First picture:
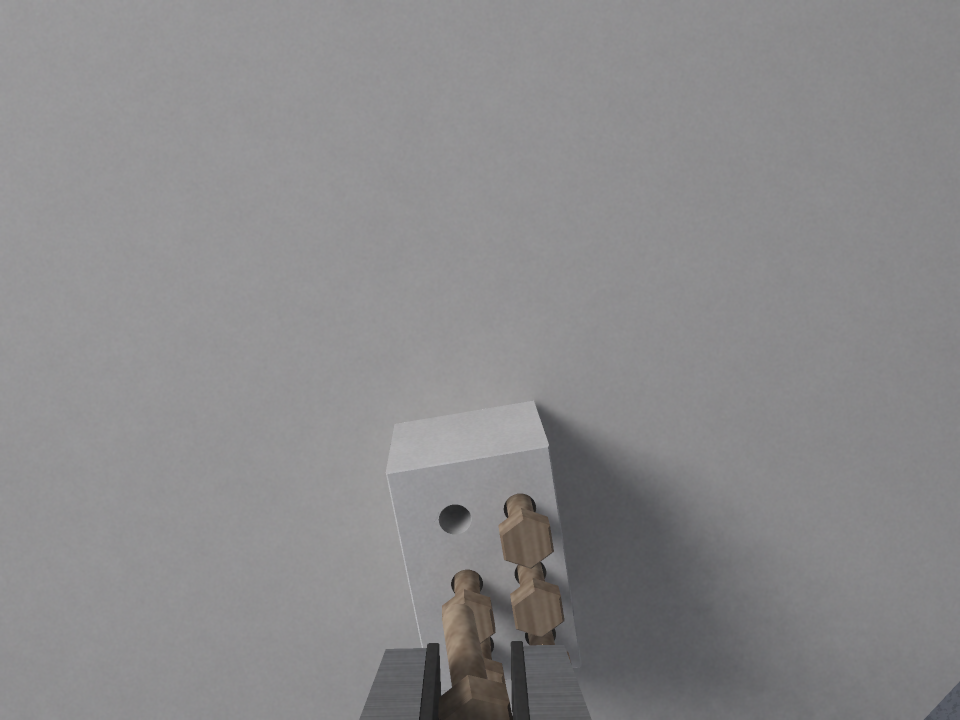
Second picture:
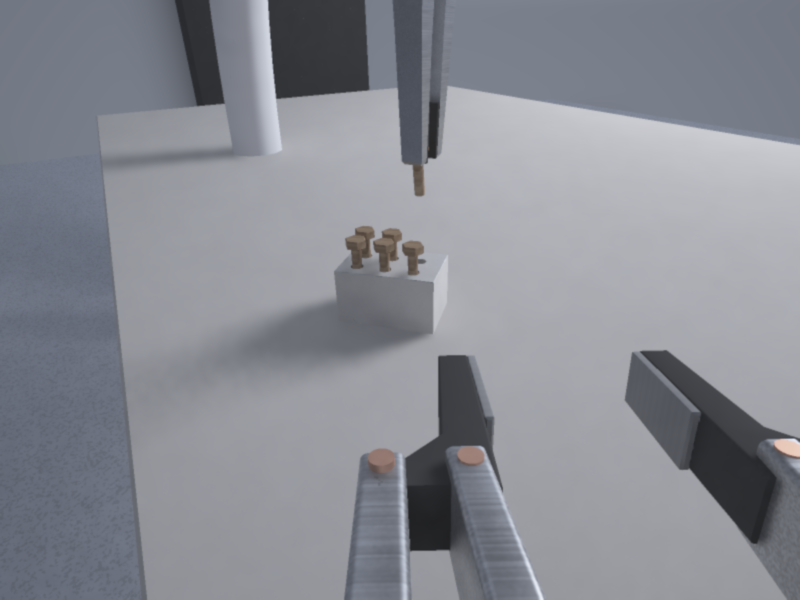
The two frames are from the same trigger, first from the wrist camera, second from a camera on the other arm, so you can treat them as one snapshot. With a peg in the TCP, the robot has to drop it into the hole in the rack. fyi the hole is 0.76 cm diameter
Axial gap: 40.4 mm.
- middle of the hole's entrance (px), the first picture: [455, 519]
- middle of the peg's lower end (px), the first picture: [457, 616]
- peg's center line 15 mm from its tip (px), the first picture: [467, 669]
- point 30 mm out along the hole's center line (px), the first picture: [456, 587]
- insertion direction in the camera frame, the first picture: [-0.05, -0.25, 0.97]
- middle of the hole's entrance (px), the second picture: [419, 261]
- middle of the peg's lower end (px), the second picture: [419, 194]
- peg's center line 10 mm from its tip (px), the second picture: [418, 177]
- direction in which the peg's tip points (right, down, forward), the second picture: [0.09, 0.83, 0.55]
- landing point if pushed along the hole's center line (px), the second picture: [420, 261]
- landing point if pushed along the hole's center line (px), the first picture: [455, 518]
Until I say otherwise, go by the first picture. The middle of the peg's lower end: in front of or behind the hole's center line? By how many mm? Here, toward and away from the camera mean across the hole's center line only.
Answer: 0.2 mm in front
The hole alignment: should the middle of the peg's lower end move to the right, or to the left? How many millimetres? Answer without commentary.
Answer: 0.1 mm left
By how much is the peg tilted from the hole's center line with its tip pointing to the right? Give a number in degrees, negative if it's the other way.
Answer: -5.1
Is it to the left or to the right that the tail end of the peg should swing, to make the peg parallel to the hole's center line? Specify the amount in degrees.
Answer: 5.1° left
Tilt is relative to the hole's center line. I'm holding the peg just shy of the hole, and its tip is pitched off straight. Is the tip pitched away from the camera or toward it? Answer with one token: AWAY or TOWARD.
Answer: TOWARD
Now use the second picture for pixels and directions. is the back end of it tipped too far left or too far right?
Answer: left
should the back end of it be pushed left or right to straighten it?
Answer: right
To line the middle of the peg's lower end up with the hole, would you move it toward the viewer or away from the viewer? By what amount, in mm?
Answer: 0.1 mm away
